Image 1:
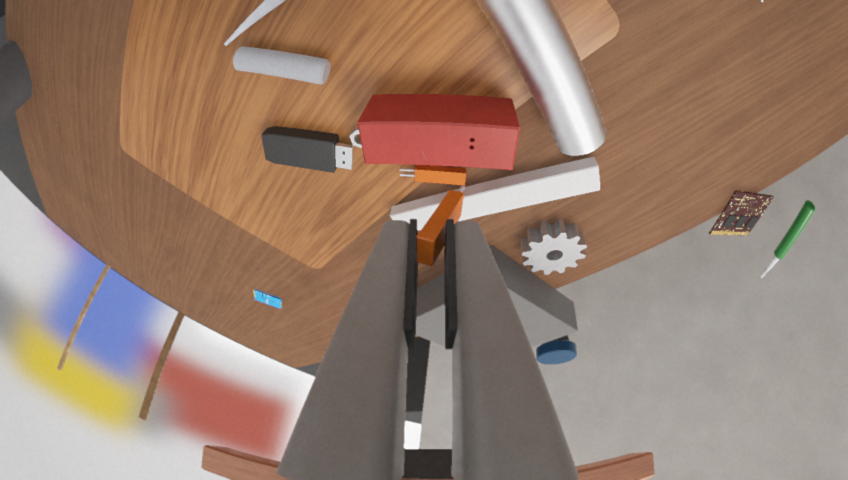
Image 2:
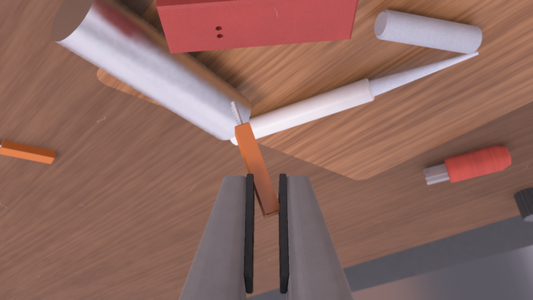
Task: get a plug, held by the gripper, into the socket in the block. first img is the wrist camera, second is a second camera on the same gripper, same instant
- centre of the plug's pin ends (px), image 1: (462, 191)
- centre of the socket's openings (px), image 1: (471, 143)
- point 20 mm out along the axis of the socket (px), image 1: (472, 174)
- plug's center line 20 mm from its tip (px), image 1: (443, 221)
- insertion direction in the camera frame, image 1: [0.11, -0.76, 0.64]
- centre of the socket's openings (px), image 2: (219, 32)
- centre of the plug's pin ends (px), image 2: (233, 104)
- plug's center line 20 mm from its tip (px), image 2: (255, 165)
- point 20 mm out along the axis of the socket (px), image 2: (221, 79)
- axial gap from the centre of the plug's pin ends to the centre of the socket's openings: 29.5 mm
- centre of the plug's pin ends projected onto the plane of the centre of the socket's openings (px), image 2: (229, 32)
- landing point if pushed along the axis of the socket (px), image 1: (463, 142)
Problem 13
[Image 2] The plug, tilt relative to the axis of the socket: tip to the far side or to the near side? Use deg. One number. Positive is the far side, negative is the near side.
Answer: -14
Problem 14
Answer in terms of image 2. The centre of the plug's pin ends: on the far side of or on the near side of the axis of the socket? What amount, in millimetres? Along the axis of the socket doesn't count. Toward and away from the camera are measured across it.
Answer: far side, 0.1 mm
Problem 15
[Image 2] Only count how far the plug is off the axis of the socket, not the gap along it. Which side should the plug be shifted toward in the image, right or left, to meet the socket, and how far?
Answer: Left, 3.2 mm
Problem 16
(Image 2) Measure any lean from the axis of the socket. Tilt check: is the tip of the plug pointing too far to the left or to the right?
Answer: left
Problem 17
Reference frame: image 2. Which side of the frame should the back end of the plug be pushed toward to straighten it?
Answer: Left
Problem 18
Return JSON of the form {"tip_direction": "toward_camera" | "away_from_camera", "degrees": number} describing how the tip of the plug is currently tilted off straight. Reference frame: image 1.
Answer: {"tip_direction": "away_from_camera", "degrees": 16}
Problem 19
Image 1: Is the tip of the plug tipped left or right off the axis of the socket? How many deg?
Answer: right, 14°
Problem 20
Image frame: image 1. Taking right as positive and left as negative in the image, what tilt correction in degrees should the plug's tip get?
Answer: -14°
